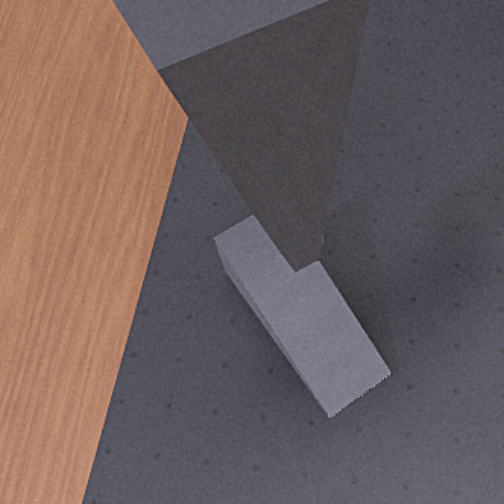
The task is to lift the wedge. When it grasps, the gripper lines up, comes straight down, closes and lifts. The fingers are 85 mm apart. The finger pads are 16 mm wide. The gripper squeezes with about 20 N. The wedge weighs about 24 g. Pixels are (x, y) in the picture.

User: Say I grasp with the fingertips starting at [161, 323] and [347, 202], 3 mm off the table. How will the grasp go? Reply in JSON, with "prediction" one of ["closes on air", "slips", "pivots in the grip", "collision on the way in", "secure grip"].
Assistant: {"prediction": "secure grip"}
